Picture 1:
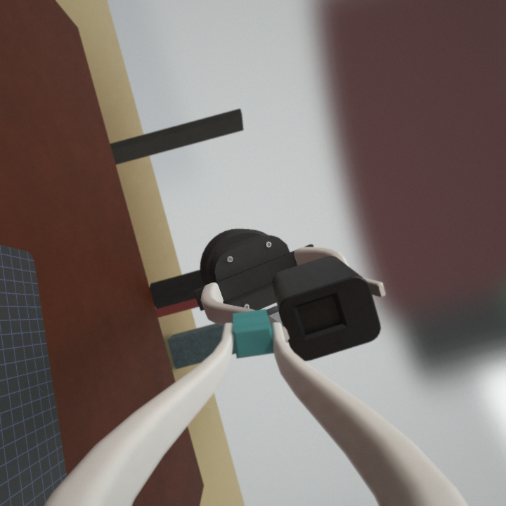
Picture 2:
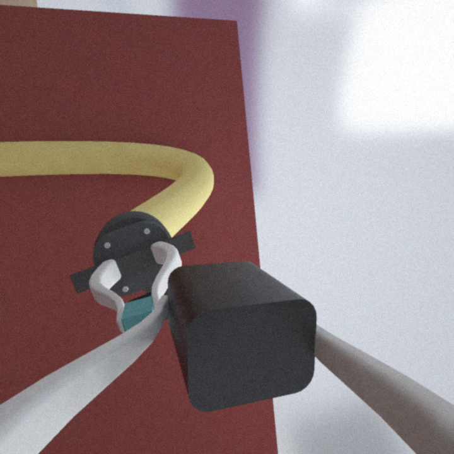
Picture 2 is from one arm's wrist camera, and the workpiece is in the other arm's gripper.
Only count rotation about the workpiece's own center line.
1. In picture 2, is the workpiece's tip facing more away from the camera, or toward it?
toward
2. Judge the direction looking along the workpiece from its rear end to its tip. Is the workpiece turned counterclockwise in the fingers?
yes
